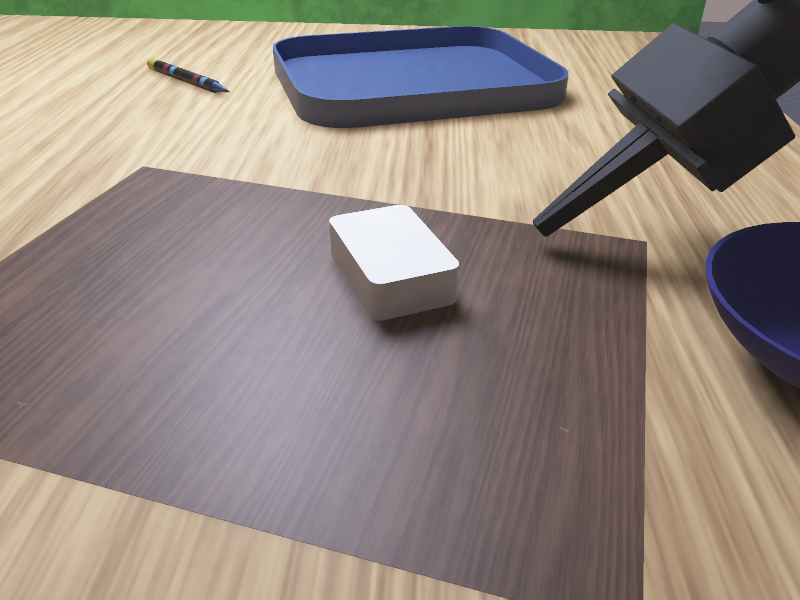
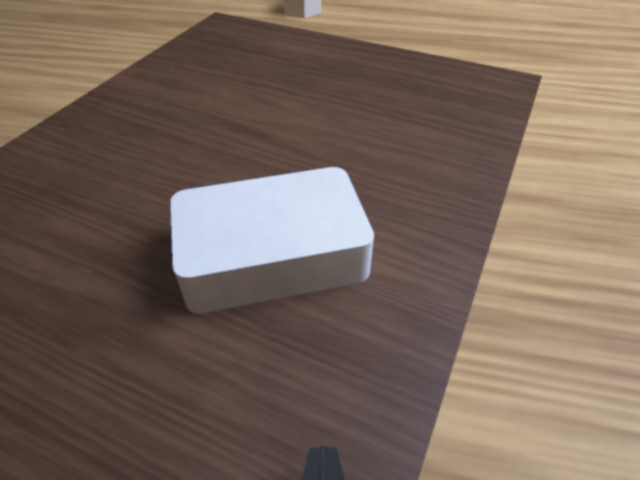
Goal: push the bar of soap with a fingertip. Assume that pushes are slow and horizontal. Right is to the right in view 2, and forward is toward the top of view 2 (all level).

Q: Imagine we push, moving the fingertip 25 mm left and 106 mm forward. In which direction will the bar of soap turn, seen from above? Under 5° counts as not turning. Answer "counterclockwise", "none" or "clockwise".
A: none
